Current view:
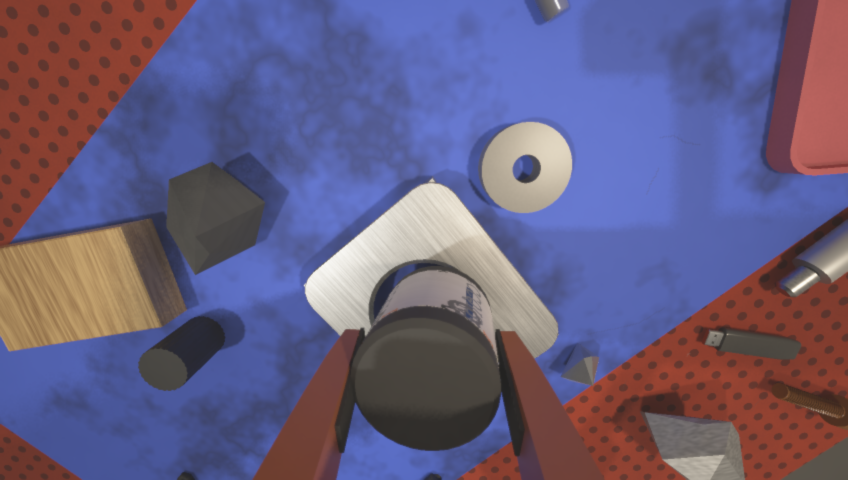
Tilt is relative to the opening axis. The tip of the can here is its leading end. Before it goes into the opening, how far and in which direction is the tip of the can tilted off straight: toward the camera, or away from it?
2° away from the camera

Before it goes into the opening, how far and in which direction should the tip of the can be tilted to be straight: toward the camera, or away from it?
2° toward the camera

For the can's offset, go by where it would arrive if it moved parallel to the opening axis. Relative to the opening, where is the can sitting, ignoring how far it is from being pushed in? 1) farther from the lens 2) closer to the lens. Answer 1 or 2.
2

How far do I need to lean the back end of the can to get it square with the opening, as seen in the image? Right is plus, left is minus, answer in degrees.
6°

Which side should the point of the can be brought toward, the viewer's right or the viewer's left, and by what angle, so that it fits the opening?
The viewer's left, 6°

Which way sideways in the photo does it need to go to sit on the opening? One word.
left

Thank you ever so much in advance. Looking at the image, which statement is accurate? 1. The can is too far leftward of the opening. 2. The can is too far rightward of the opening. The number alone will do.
2
